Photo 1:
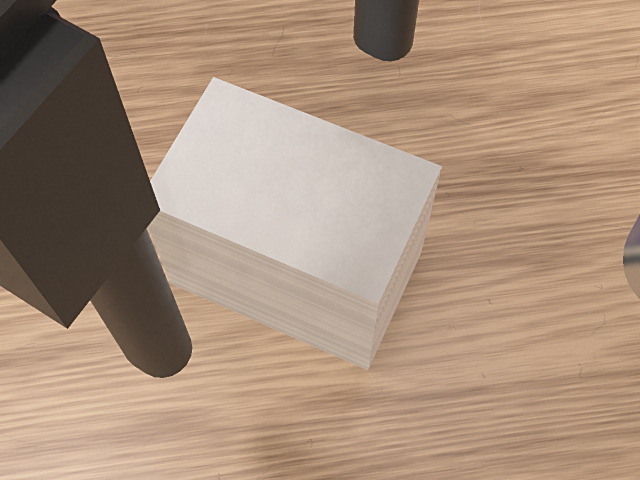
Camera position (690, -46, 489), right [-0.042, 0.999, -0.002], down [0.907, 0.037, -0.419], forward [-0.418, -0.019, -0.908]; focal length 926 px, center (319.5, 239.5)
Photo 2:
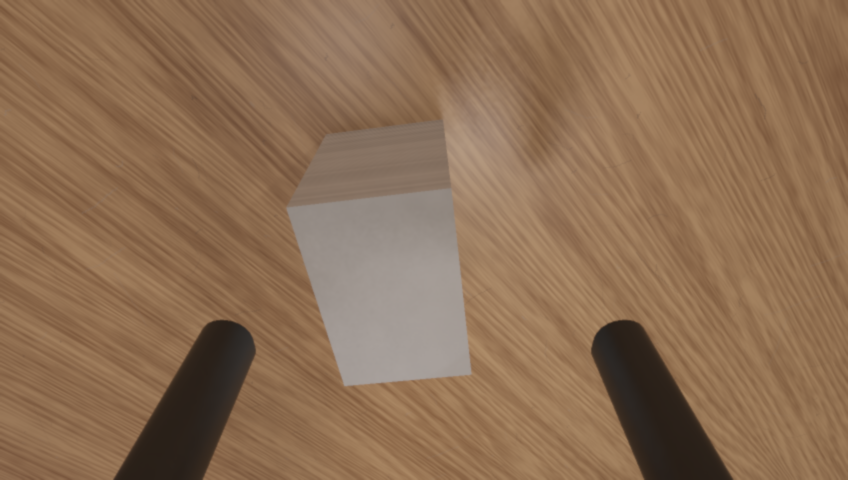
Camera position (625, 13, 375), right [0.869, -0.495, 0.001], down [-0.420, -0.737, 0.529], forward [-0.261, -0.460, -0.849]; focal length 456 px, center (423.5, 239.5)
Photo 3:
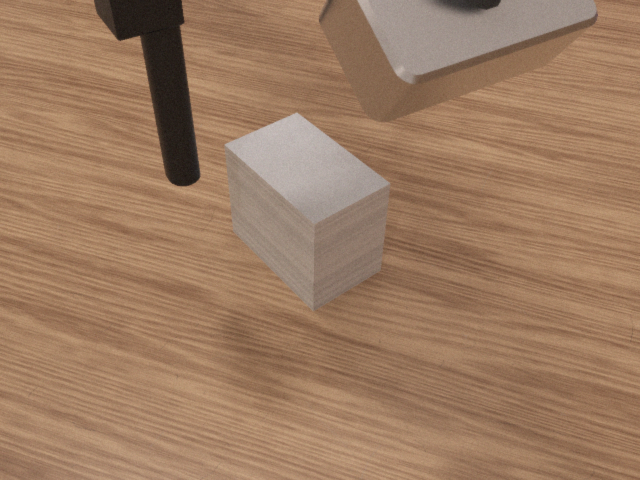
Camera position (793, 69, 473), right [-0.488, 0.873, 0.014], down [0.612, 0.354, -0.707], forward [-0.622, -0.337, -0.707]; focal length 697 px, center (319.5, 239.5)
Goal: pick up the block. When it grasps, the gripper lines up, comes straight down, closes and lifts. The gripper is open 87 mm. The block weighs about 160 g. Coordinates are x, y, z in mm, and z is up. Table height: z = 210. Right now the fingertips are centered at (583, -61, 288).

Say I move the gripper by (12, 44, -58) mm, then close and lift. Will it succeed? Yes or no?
No

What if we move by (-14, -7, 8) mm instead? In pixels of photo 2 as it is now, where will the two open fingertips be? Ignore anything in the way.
(225, 397) and (559, 396)

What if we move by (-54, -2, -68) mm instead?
(209, 274) and (416, 274)

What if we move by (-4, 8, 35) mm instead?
(153, 453) and (614, 452)

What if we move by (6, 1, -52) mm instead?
(314, 226) and (561, 226)
